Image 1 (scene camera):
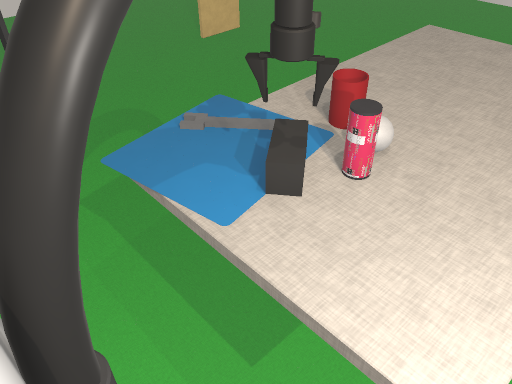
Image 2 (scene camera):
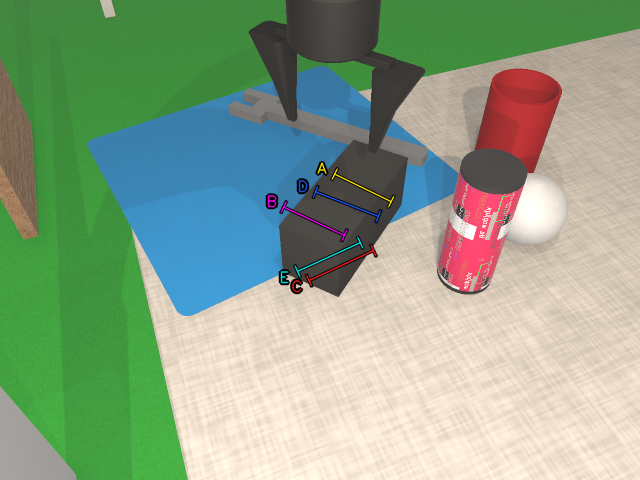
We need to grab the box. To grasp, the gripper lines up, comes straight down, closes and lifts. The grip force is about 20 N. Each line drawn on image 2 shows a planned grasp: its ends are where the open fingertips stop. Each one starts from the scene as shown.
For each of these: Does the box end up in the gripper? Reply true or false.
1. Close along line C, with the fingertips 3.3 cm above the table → false
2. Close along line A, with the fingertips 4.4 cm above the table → true
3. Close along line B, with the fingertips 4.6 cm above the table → false
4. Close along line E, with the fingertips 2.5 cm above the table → false
